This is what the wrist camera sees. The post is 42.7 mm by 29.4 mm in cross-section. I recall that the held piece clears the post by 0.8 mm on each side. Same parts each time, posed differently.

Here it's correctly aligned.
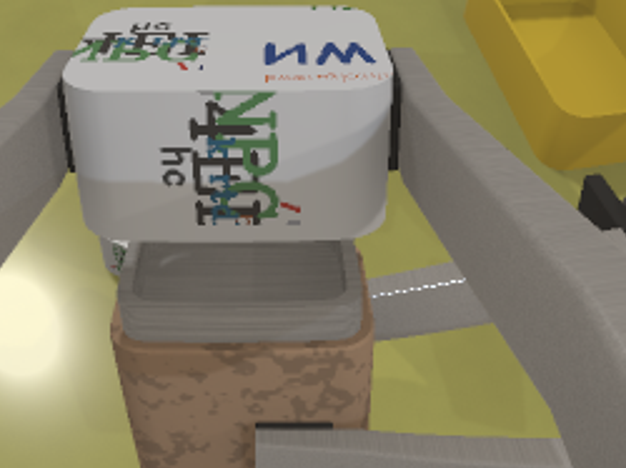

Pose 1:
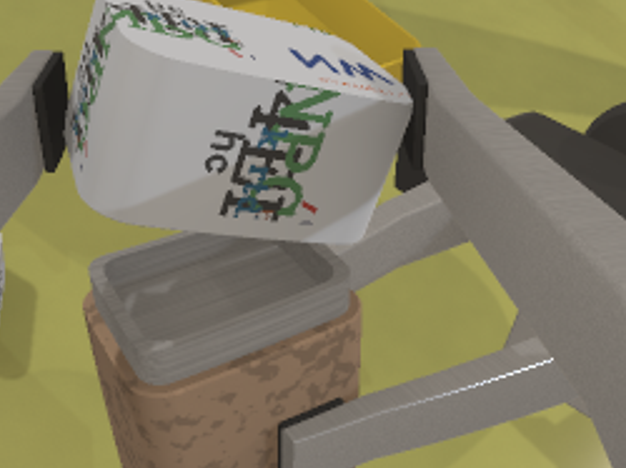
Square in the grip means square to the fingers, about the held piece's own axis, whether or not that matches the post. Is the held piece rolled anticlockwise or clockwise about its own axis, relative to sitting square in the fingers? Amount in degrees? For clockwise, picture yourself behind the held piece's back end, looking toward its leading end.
21° anticlockwise

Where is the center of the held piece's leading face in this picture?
[210, 180]

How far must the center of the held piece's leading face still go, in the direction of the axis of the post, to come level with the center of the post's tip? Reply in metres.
0.0198 m
